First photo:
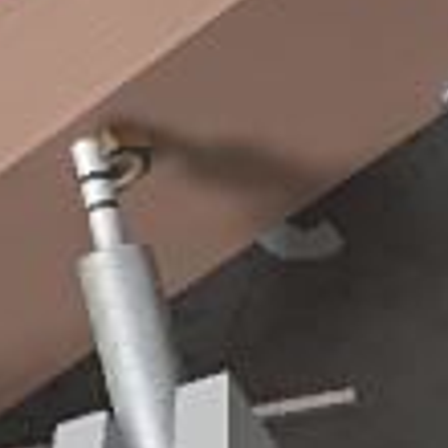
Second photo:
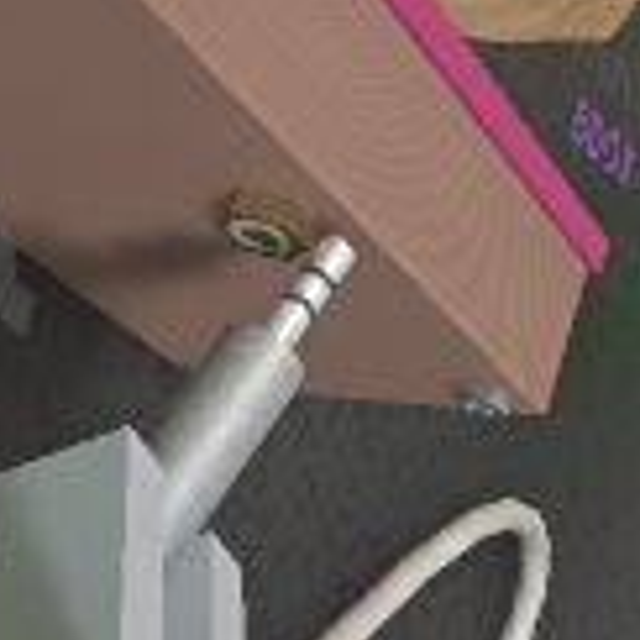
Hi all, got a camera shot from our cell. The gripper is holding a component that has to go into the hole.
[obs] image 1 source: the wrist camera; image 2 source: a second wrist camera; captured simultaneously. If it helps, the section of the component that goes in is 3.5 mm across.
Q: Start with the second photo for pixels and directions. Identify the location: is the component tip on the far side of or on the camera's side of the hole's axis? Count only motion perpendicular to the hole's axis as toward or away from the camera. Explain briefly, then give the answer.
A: The second photo: tip at [341, 246], hole at [260, 237]
The first photo: tip at [85, 142], hole at [117, 170]
Let g be the gap along the axis, d the offset away from the second photo's camera, and s the offset to the right in the second photo
s ≈ 7.7 mm
In the second photo it looks -1.8 mm out along the axis: 0.92 g + 0.38 d - 0.01 s = -1.8
In the first photo it looks -1.6 mm across the axis (right is positive): 0.88 d + 0.47 s = -1.6
Solving: g = 0.6 mm, d = -5.9 mm
So: camera's side

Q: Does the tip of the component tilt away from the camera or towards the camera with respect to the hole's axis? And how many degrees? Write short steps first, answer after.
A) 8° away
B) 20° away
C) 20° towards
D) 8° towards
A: If it were straight, the component would be seen about 67° from end-on
It's seen about 59° from end-on
Its back end leans 67 - 59 = 8° towards the camera, so its tip points away from the camera
So: A

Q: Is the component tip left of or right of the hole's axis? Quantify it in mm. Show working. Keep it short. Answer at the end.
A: Tip at [341, 246], hole at [260, 237]
Gap along the axis ≈ 0.5 mm
Pushed straight in, it lands at [342, 241]
Its miss has a component of 79.3 px right
Scale that way ≈ 10.27 px/mm
Offset = 79.3 / 10.27 = 7.7 mm
So: right, 7.7 mm

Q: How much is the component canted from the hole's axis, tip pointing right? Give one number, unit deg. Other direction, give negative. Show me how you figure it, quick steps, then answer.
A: Tip at [341, 246]
20 mm back along its center line: [229, 402]
If it were straight, that would be at [276, 437]
The difference has a component of 55.3 px left
At about 10.96 px/mm, that's 55.3 / 10.96 = 5.0 mm
Its back end leans asin(5.0 / 20) = 14° that way, so its tip points right
So: 14
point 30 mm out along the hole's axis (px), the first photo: [230, 373]
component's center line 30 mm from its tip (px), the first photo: [150, 393]
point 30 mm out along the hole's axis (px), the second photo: [160, 517]
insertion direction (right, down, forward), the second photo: [0.30, -0.92, 0.24]
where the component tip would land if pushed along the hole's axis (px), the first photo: [84, 138]
